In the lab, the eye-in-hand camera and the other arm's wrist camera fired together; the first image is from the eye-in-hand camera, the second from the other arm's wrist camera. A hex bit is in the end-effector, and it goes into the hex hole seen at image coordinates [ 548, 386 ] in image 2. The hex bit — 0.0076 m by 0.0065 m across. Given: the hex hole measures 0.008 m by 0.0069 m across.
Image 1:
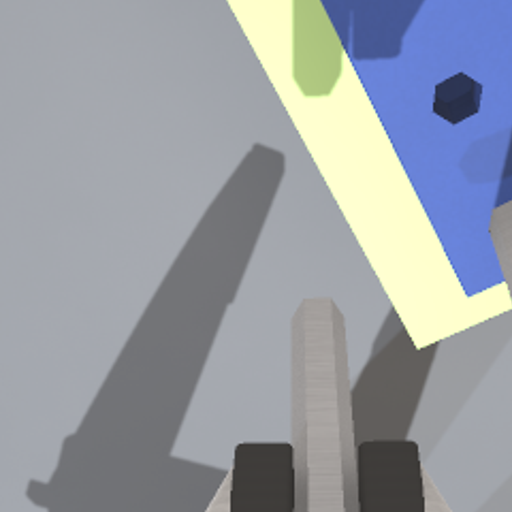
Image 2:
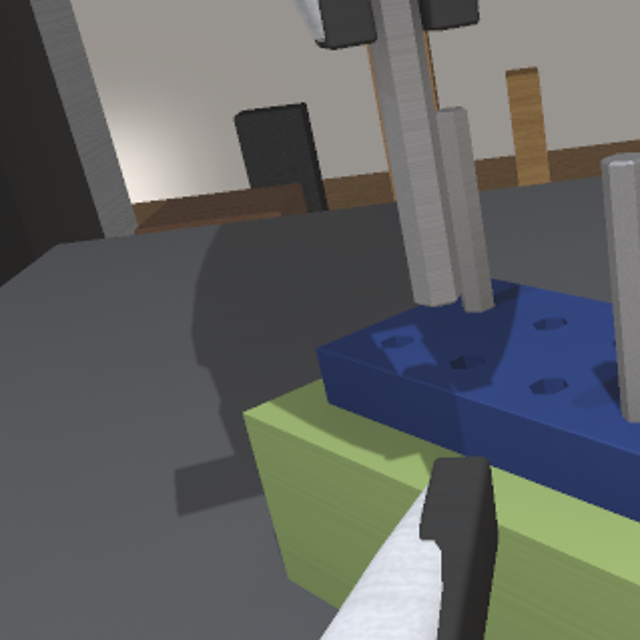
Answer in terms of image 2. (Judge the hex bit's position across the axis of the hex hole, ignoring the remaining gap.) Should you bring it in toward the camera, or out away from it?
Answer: Out away from it
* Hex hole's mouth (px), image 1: (457, 98)
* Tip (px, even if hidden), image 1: (317, 316)
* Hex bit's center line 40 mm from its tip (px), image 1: (325, 500)
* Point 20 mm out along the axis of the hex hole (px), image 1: (475, 152)
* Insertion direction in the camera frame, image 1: [0.05, -0.64, 0.77]
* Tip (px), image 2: (439, 299)
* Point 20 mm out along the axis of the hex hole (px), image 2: (536, 282)
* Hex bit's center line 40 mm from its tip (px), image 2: (391, 12)
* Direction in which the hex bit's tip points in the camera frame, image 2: [0.12, 0.87, 0.48]
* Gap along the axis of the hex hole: 27.4 mm
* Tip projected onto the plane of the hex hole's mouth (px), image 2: (465, 459)
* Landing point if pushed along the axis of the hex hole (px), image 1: (313, 228)
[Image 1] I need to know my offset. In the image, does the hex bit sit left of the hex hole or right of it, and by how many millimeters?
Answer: Left of it, 24.9 mm
